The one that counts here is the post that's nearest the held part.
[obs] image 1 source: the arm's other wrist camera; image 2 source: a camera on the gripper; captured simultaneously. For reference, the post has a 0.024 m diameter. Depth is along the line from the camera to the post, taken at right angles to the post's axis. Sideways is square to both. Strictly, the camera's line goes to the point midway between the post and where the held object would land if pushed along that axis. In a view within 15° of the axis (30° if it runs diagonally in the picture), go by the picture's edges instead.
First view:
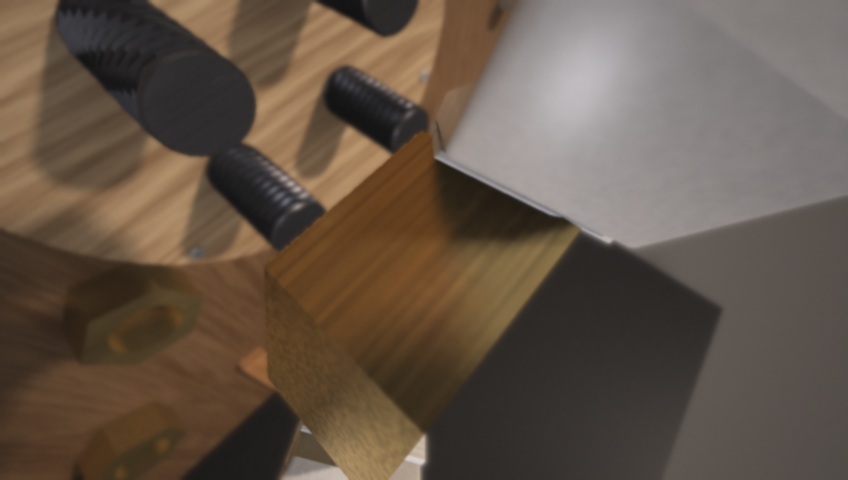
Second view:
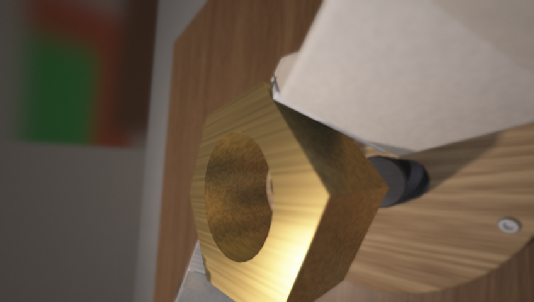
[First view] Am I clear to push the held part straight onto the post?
Yes. It's lined up and straight, so slide it straight on.
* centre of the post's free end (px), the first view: (206, 110)
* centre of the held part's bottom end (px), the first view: (381, 262)
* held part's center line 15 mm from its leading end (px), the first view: (455, 325)
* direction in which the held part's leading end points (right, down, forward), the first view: [-0.75, -0.57, 0.34]
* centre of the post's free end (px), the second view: (376, 181)
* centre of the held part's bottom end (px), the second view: (297, 188)
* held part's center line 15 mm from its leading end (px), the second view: (252, 191)
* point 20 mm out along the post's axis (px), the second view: (355, 183)
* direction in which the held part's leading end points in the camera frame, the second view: [0.75, 0.07, 0.66]
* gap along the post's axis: 0.0543 m
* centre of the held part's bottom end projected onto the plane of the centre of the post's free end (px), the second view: (376, 181)
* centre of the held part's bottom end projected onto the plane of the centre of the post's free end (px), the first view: (204, 110)
